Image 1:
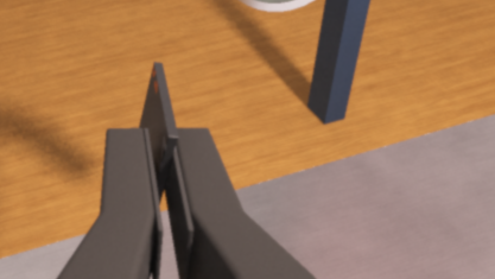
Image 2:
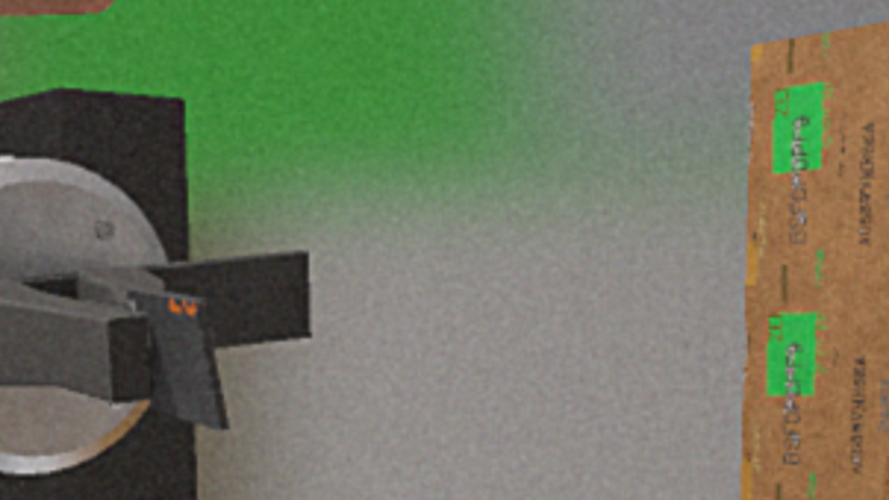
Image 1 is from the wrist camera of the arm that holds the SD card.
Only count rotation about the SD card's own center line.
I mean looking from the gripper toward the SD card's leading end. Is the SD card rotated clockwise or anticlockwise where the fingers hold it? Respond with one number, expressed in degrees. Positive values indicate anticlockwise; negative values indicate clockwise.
-9

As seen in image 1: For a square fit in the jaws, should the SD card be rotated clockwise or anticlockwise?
Anticlockwise

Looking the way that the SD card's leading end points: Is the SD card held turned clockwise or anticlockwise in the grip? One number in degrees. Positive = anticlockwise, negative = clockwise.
-9

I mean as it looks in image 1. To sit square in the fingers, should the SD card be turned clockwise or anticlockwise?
Anticlockwise

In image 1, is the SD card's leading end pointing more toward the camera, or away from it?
Away
